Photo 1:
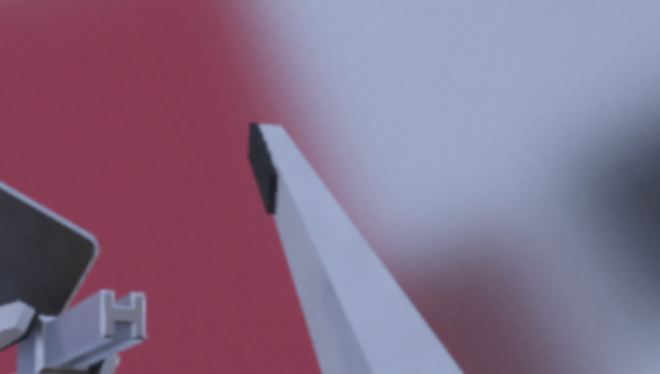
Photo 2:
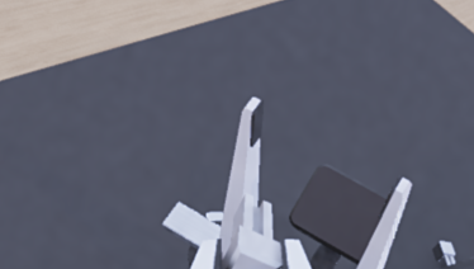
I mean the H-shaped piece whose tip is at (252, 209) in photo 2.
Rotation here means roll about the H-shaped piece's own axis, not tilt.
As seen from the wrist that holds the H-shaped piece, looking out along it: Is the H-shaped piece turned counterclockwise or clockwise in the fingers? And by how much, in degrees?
clockwise, 25°

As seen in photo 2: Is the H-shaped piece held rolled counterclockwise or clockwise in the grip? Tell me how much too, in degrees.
clockwise, 25°
